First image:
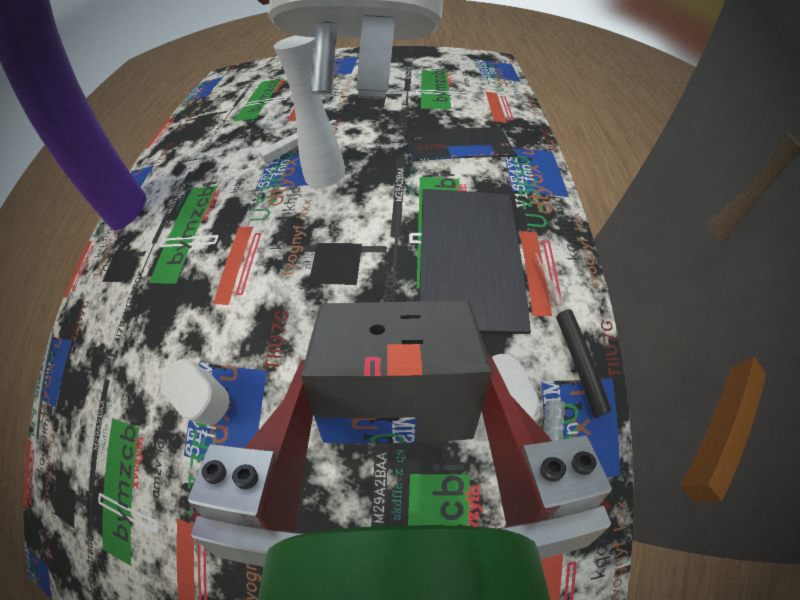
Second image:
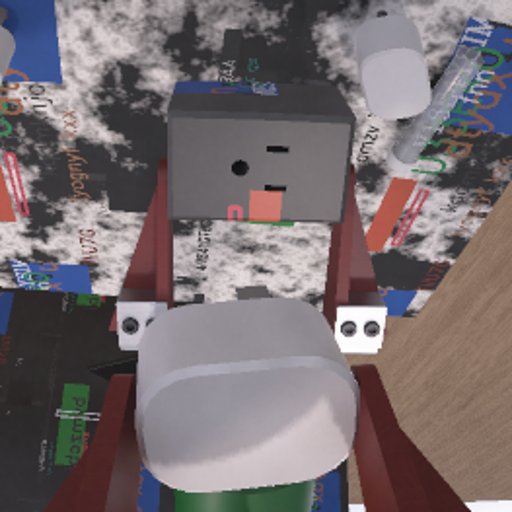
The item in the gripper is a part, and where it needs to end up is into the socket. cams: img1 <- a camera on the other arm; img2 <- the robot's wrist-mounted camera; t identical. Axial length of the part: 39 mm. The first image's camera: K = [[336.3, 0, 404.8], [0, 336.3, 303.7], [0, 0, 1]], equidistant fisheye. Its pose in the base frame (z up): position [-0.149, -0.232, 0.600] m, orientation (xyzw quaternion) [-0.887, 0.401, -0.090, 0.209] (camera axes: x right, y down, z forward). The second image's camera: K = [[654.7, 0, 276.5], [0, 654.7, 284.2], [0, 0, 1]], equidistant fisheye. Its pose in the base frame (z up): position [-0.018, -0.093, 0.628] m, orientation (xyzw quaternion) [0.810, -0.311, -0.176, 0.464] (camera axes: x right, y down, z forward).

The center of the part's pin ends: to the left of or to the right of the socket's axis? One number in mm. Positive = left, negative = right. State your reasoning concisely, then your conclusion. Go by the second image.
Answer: Tip at (227, 317), socket at (259, 168)
Gap along the axis ≈ 70.1 mm
Pushed straight in, it lands at (227, 187)
Its miss has a component of 33.5 px left
Scale that way ≈ 3.31 px/mm
Offset = 33.5 / 3.31 = 10.1 mm
Answer: 10.1

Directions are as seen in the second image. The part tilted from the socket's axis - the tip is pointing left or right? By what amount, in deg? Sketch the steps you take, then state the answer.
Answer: Tip at (227, 317)
30 mm back along its center line: (244, 399)
If it were straight, that would be at (228, 415)
The difference has a component of 16.8 px right
At about 5.81 px/mm, that's 16.8 / 5.81 = 2.9 mm
Its tail end leans asin(2.9 / 30) = 6° that way, so its tip points left
Answer: 6° left

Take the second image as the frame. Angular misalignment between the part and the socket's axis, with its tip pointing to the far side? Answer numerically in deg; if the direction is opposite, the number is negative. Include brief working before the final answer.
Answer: If it were straight, the part would be seen about 34° from end-on
It's seen about 28° from end-on
Its tail end leans 34 - 28 = 6° to the near side, so its tip points to the far side
Answer: 6

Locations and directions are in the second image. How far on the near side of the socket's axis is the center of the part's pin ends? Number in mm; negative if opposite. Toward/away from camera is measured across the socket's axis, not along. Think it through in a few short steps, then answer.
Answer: The second image: tip at (227, 317), socket at (259, 168)
The first image: tip at (348, 94), socket at (395, 329)
Let g be the gap along the axis, d the offset away from the second image's camera, and s the offset to the right in the second image
s ≈ -10.1 mm
In the second image it looks 30.0 mm out along the axis: 0.37 g + 0.93 d + 0.07 s = 30.0
In the first image it looks 49.8 mm out along the axis: 0.77 g - 0.64 d + 0.06 s = 49.8
Solving: g = 69.8 mm, d = 5.2 mm
Answer: -5.2
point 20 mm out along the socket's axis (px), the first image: (394, 275)
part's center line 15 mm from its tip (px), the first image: (353, 31)
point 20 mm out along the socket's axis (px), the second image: (262, 195)
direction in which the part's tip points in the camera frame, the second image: [-0.16, -0.42, 0.89]
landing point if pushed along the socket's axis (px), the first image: (364, 343)

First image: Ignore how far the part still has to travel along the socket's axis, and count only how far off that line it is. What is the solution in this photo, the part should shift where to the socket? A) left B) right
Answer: B

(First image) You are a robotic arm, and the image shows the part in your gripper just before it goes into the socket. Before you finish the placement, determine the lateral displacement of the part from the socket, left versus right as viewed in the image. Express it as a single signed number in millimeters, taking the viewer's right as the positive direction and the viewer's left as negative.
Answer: -9.9 mm
